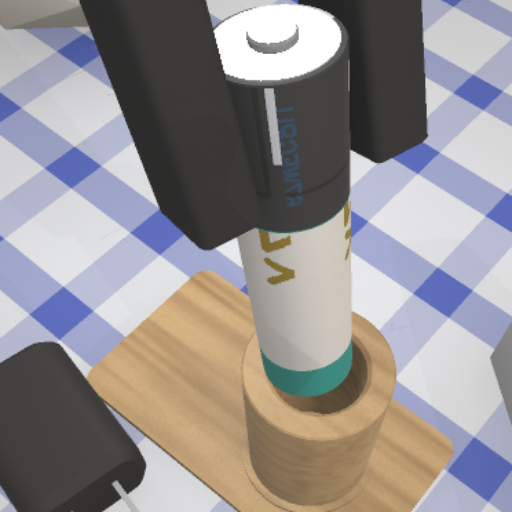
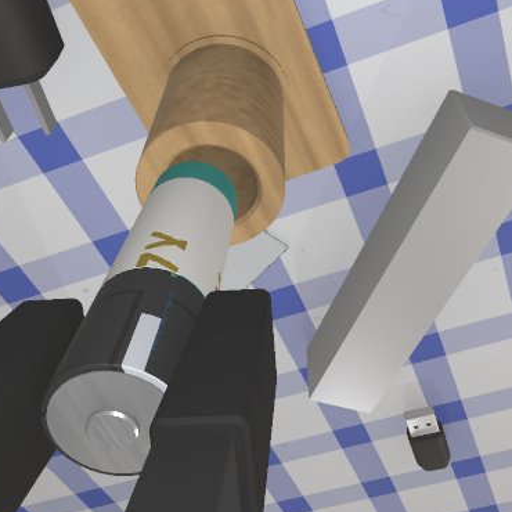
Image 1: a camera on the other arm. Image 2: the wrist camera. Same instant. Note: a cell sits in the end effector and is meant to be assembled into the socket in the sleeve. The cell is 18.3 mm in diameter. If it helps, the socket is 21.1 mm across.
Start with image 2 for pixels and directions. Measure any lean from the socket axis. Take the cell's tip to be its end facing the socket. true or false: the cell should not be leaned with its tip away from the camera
true

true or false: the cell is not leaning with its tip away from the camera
false

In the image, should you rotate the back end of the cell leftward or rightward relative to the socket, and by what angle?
Rightward, 4°
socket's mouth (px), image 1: [319, 367]
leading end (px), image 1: [307, 360]
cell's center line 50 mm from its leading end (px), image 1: [284, 148]
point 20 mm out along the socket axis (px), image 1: [325, 315]
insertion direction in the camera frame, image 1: [-0.03, 0.42, 0.91]
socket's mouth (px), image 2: [210, 189]
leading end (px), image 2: [195, 200]
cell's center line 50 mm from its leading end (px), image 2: [142, 347]
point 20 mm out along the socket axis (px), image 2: [201, 245]
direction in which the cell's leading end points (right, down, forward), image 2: [0.02, -0.43, 0.90]
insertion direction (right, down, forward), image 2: [-0.02, -0.57, 0.82]
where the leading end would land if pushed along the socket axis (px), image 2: [197, 187]
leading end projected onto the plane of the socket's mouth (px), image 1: [306, 371]
